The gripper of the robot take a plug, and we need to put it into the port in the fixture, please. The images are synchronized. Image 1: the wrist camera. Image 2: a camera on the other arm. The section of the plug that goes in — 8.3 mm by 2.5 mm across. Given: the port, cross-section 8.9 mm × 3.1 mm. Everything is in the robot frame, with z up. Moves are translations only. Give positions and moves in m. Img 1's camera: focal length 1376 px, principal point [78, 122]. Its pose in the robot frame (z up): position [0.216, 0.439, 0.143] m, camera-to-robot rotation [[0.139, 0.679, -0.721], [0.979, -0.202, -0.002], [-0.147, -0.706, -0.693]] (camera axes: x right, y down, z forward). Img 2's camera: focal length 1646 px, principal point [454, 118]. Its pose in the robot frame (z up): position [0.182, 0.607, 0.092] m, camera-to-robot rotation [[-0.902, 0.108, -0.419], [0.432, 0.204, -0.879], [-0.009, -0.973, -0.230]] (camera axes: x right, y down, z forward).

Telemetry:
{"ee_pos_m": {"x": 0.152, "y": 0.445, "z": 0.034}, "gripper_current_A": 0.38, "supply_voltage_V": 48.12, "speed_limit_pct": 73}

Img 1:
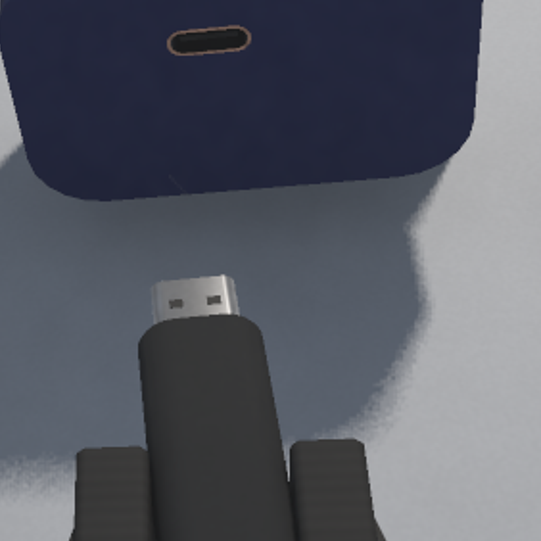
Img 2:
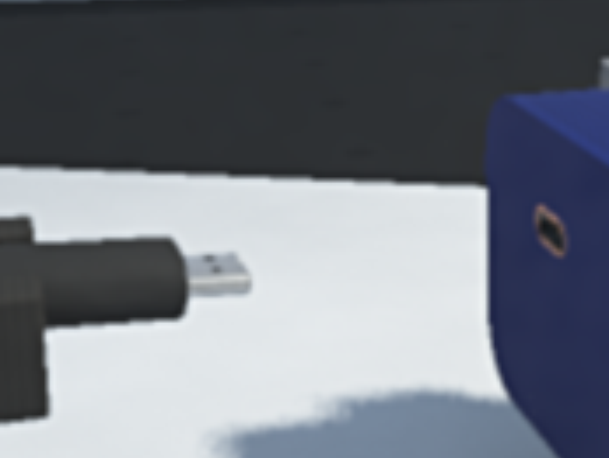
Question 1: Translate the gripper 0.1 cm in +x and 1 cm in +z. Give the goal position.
{"x": 0.153, "y": 0.445, "z": 0.044}

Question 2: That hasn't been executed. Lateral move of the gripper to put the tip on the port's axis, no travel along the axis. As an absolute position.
{"x": 0.153, "y": 0.448, "z": 0.036}
